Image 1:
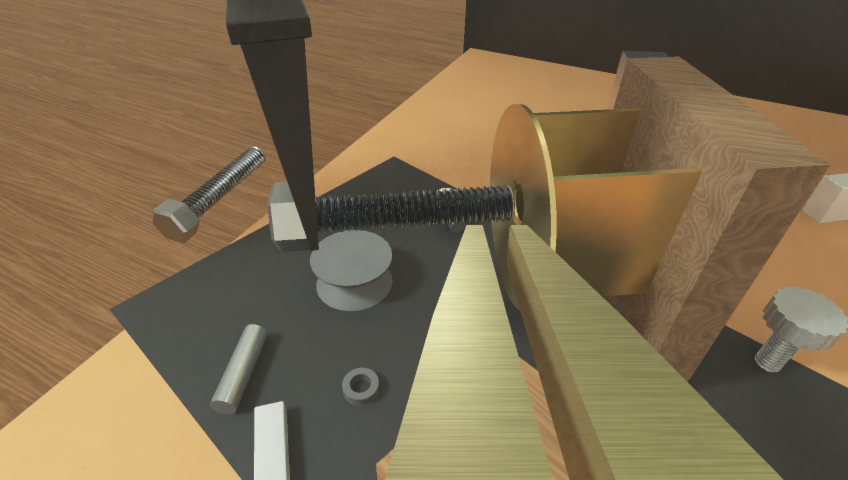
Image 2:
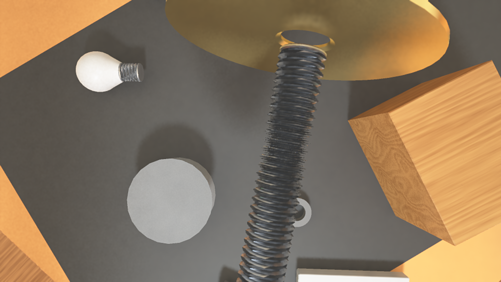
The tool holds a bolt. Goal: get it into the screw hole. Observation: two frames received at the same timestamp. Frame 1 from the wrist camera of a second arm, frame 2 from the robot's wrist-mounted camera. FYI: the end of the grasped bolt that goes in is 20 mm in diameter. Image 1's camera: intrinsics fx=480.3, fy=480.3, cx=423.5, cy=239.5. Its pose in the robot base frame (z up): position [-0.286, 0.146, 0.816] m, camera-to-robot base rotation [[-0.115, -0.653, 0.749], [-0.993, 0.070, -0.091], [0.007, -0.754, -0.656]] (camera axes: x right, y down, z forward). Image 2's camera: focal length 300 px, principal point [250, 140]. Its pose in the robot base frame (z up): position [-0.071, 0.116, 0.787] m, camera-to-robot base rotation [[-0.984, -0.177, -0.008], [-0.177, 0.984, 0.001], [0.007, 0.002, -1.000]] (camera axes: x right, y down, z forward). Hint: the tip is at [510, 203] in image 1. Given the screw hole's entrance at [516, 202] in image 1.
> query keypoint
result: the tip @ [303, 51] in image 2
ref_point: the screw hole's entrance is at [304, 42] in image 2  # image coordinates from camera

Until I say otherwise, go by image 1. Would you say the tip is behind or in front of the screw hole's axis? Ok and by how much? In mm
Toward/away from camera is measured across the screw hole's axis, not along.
0 mm
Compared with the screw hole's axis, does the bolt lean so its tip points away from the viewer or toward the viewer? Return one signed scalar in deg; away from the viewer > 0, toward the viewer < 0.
0
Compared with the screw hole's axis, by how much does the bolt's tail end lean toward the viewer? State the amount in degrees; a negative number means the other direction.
0
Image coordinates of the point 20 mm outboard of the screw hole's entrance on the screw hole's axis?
[480, 204]
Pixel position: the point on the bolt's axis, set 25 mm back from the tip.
[463, 205]
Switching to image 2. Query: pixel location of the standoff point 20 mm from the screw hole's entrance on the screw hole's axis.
[295, 89]
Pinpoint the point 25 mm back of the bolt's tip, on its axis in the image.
[292, 110]
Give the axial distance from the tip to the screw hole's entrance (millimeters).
4
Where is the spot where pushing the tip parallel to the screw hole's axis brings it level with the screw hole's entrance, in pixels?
[304, 42]
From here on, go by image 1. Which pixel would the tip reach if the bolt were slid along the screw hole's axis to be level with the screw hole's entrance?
[516, 202]
